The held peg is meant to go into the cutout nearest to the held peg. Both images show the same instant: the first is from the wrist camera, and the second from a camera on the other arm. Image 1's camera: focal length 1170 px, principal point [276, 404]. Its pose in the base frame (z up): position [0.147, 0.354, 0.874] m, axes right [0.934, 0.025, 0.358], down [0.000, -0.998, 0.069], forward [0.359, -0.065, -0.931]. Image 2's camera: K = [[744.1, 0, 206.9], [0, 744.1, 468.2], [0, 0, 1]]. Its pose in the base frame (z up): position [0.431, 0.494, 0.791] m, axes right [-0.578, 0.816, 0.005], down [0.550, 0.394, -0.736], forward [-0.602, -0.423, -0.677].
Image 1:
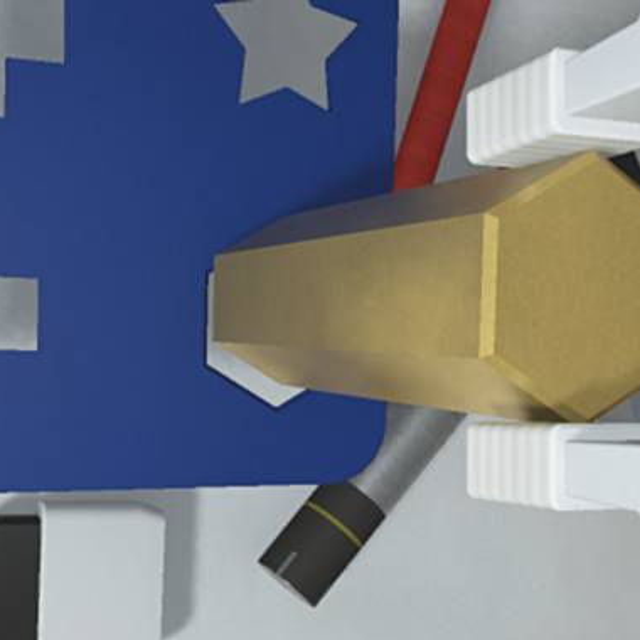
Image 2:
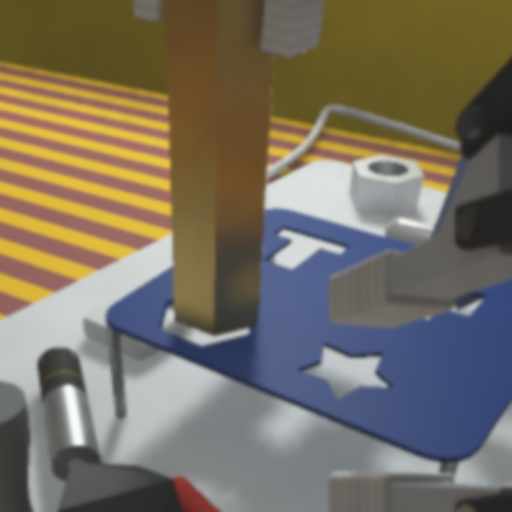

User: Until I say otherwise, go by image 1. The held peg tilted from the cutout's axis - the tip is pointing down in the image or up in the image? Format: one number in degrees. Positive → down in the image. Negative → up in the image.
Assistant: 0

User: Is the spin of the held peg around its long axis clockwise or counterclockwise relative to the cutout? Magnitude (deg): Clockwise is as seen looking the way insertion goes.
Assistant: 0°

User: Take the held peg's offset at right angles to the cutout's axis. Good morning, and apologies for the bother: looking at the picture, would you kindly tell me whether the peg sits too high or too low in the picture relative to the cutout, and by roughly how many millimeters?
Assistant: Too high, by 4 mm

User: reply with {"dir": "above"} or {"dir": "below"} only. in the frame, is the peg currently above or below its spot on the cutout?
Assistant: {"dir": "above"}
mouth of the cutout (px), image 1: [281, 321]
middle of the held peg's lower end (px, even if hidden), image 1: [280, 301]
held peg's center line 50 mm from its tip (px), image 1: [389, 297]
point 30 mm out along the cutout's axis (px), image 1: [340, 321]
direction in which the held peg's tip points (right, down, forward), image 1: [-0.36, -0.07, 0.93]
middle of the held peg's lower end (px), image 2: [217, 313]
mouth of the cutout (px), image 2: [207, 316]
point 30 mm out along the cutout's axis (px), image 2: [207, 239]
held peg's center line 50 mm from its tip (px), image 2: [220, 175]
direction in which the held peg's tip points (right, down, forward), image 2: [0.00, 0.74, 0.68]
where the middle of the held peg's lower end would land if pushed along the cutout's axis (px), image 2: [217, 318]
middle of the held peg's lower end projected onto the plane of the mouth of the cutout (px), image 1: [276, 301]
